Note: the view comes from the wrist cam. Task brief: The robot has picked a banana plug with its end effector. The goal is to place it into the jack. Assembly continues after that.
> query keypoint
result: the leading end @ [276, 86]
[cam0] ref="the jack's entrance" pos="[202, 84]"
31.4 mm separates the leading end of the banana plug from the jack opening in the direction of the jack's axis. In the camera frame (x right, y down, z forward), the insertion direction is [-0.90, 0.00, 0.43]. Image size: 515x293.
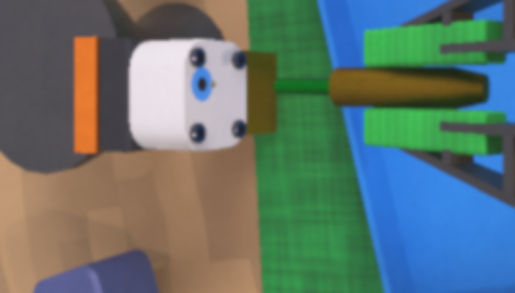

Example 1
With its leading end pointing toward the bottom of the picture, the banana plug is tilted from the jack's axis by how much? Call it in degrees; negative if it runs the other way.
-1
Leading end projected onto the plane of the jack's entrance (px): [179, 86]
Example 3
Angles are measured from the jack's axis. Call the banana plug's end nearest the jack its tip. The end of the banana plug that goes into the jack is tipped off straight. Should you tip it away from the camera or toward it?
toward
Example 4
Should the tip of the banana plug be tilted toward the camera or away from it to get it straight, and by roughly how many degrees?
Toward the camera, 2°
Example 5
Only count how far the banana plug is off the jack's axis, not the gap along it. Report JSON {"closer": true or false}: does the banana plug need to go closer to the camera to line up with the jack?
{"closer": false}
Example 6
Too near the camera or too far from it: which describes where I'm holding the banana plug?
Too near the camera.
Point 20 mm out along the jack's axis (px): [260, 84]
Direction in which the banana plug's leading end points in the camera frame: [-0.89, -0.01, 0.46]
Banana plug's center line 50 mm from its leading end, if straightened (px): [468, 86]
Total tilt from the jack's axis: 2°
